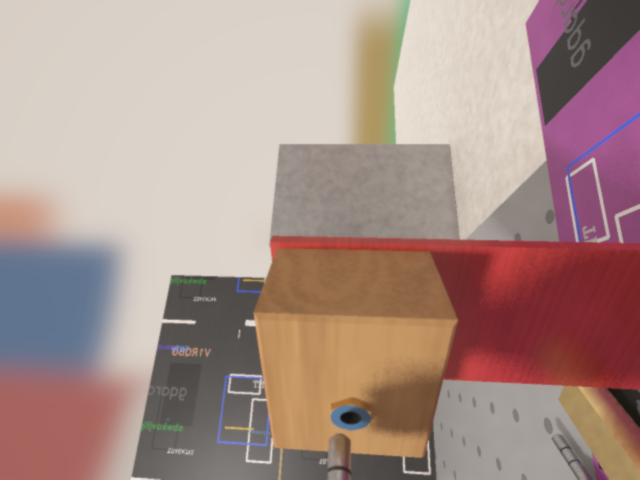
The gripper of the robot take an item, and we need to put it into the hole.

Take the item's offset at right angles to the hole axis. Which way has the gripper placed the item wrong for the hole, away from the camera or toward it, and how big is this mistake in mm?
Toward the camera, 2 mm.

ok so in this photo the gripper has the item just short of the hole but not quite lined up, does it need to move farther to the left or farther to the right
farther to the right

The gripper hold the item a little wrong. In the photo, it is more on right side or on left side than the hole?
Left side

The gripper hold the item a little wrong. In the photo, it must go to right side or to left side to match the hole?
Right side
